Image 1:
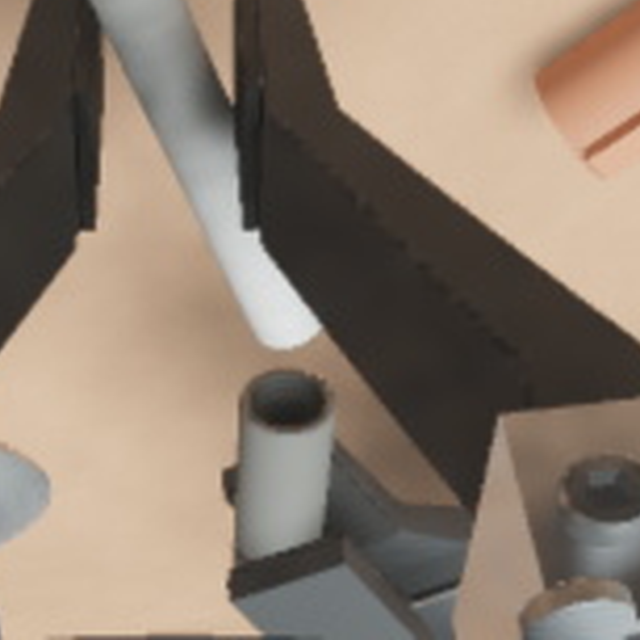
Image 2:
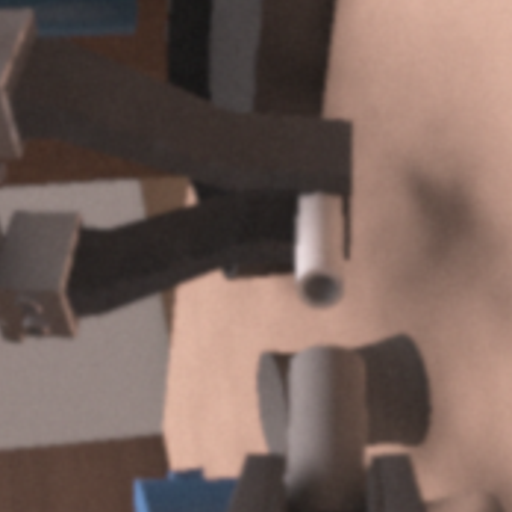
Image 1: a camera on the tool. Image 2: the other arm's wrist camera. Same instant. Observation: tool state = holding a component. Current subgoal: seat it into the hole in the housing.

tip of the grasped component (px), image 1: (289,320)
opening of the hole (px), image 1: (287,400)
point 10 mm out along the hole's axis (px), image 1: (291,344)
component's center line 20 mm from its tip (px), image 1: (229,196)
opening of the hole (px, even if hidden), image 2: (327,364)
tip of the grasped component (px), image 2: (320,288)
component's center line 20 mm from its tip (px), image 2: (320,232)
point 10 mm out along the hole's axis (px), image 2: (327,312)
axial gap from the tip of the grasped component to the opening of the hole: 1.53 cm
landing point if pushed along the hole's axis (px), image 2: (319,366)
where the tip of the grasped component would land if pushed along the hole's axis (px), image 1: (283,408)

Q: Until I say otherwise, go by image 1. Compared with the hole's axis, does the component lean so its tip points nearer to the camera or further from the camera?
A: further

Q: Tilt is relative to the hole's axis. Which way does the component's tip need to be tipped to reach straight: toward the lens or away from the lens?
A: Toward the lens, by 3°.

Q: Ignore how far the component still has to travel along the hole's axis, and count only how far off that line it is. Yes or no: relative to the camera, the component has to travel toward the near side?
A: No

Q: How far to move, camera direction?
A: 1.2 mm away from the camera.
